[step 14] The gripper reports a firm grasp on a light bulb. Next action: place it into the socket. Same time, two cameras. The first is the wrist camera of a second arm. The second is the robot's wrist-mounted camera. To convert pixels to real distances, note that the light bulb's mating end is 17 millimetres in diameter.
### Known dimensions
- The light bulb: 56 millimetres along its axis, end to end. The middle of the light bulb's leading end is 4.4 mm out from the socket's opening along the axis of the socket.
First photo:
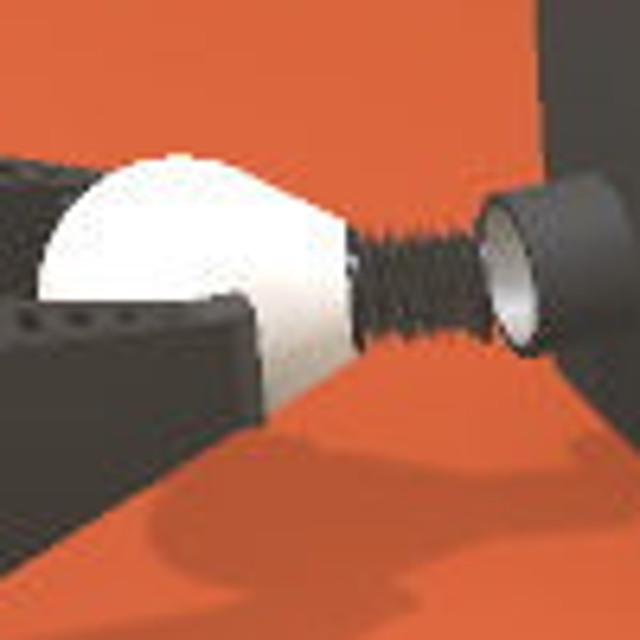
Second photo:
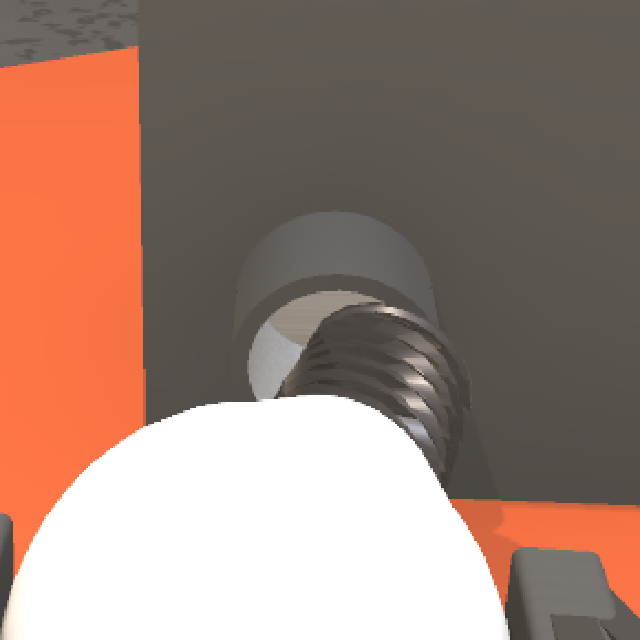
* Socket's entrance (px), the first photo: (508, 276)
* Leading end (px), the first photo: (487, 280)
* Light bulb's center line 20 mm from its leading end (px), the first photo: (326, 291)
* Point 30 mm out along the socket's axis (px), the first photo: (280, 323)
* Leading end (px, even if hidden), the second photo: (388, 376)
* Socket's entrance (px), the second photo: (337, 369)
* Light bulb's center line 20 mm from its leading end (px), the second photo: (328, 506)
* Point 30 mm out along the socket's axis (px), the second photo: (346, 588)
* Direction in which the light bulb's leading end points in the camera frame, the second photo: [0.36, -0.28, 0.89]
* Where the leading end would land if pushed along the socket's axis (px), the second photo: (386, 351)
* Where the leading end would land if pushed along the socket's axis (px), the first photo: (521, 273)

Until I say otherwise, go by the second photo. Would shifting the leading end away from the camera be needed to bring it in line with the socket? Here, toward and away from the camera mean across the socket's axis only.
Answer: Yes

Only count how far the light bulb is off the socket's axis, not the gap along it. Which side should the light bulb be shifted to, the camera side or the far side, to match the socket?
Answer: The far side, 2 mm.

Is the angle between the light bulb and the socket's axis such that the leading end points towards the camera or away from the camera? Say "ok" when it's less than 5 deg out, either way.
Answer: ok

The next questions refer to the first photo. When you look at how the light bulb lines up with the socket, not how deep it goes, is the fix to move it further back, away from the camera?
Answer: Yes

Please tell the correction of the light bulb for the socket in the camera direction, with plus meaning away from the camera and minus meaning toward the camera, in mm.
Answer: +5 mm
